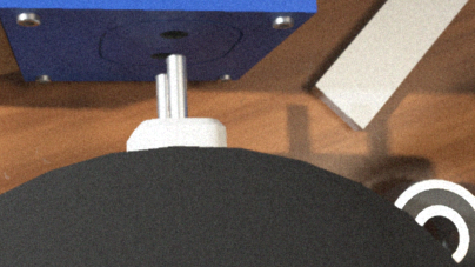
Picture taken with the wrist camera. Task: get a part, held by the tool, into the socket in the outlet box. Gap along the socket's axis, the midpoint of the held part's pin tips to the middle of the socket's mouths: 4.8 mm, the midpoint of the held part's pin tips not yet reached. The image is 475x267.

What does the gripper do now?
It's lined up and straight, so guide it straight in.
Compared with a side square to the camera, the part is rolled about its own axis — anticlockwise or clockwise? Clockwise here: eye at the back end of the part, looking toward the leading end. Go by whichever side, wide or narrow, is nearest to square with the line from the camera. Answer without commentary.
Clockwise
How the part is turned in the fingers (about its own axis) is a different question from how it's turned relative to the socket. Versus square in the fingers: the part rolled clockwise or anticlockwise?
Clockwise
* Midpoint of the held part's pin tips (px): (169, 65)
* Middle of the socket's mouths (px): (168, 46)
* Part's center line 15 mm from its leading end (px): (172, 127)
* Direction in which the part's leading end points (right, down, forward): [-0.04, -0.99, 0.16]
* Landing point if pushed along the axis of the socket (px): (169, 46)
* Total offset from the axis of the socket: 0.3 mm
